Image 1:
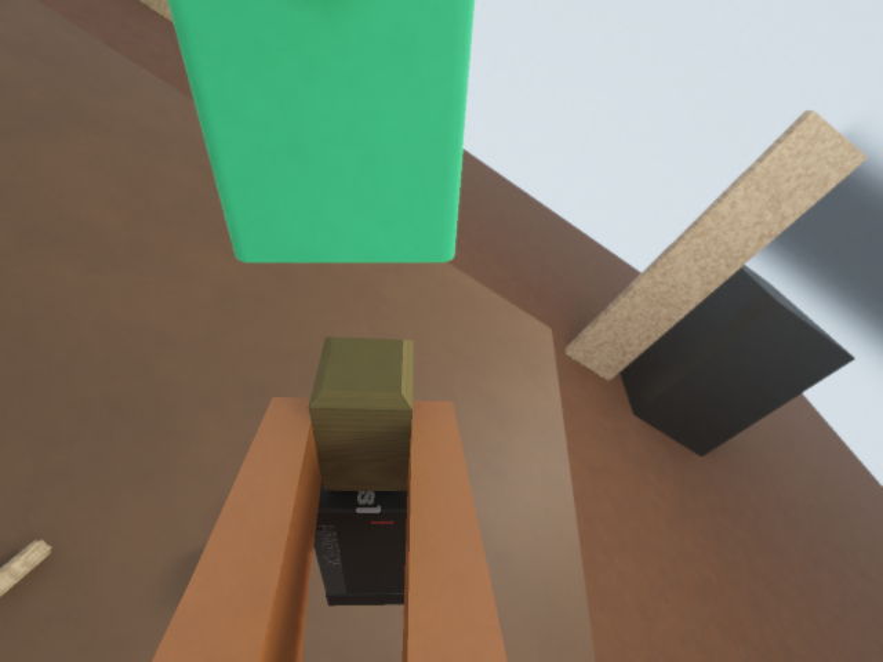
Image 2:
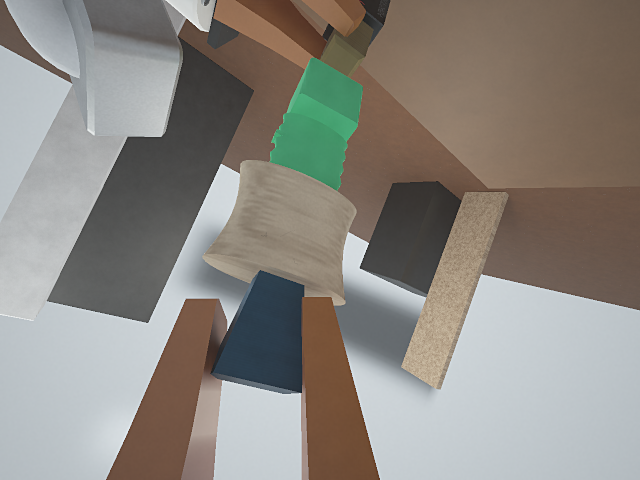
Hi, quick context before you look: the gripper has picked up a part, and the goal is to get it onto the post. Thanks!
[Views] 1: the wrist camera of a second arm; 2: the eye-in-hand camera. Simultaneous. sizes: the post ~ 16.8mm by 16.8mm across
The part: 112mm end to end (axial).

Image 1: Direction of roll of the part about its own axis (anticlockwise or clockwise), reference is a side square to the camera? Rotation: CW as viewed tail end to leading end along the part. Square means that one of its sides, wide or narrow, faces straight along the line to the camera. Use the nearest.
Clockwise
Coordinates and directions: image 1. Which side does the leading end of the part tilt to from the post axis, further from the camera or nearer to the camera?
Nearer
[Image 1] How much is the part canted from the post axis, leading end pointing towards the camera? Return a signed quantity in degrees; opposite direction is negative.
4
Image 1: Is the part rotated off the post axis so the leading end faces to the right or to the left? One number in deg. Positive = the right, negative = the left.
1
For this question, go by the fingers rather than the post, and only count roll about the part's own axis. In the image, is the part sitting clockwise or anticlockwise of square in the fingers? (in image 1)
clockwise
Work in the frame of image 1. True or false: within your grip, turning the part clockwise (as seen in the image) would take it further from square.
True
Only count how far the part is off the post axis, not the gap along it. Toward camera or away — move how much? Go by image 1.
1 mm away from the camera.
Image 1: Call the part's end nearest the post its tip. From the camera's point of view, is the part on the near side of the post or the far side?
The near side.
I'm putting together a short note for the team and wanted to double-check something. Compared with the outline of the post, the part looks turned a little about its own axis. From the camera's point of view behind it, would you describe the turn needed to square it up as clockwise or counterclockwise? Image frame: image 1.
Clockwise
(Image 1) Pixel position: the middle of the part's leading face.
[353, 219]
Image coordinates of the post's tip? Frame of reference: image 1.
[365, 363]
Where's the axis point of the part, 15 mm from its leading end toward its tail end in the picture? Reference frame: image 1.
[344, 87]
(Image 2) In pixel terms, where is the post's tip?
[339, 63]
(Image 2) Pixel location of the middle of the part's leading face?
[325, 95]
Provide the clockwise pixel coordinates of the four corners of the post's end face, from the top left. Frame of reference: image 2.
[335, 42], [358, 60], [343, 81], [321, 65]
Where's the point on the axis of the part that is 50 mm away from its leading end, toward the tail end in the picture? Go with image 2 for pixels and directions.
[303, 184]
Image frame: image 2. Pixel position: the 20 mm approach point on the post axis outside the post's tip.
[330, 87]
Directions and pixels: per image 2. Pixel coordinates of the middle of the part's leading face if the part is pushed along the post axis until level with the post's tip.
[338, 60]
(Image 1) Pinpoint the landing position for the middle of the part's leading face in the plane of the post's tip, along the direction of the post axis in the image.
[361, 367]
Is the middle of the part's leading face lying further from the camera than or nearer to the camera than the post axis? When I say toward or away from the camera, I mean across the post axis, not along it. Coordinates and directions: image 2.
Nearer
